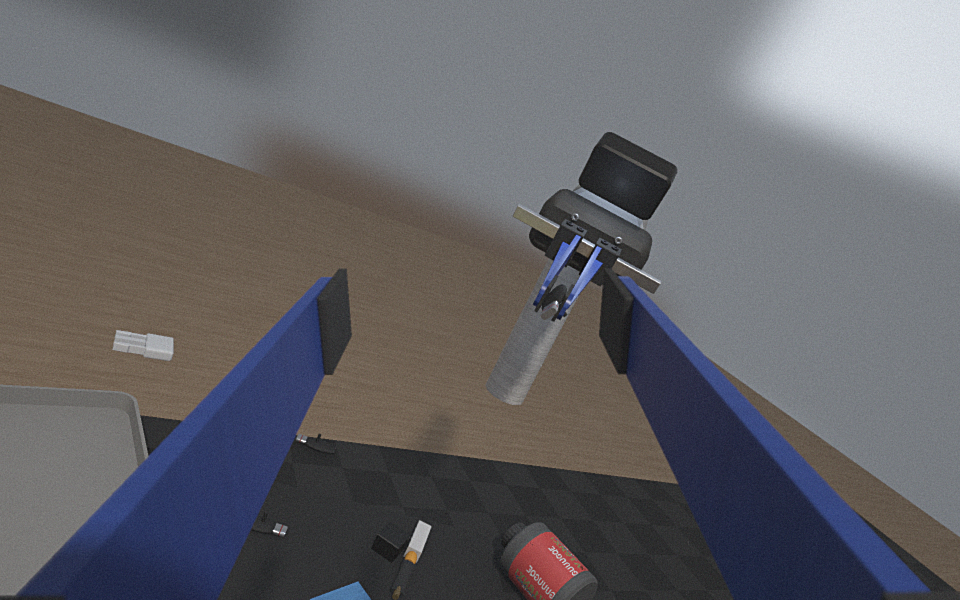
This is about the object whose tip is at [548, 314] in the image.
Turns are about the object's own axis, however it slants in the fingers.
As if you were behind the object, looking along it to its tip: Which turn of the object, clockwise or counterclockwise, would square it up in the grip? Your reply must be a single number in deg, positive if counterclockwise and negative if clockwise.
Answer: -25

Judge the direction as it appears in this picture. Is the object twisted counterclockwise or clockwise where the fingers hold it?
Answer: Clockwise

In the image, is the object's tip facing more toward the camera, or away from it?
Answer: Toward
